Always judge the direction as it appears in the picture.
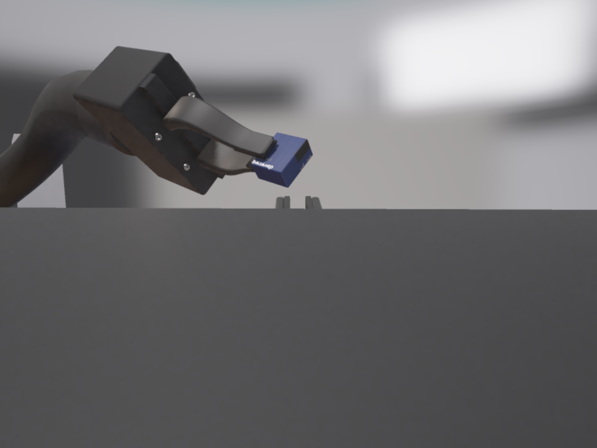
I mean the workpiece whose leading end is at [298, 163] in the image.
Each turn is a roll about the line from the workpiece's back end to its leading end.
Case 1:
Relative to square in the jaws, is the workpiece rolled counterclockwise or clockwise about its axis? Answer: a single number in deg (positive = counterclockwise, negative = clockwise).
-7
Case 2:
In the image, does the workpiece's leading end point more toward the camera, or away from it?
Toward
